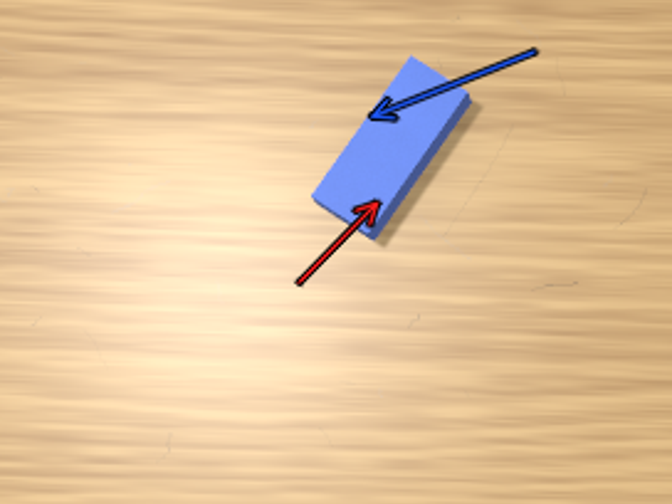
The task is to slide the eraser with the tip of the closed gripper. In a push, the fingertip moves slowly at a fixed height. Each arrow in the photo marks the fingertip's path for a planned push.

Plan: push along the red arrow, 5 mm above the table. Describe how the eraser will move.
It slides, and turns counterclockwise by about 5° (seen from above).
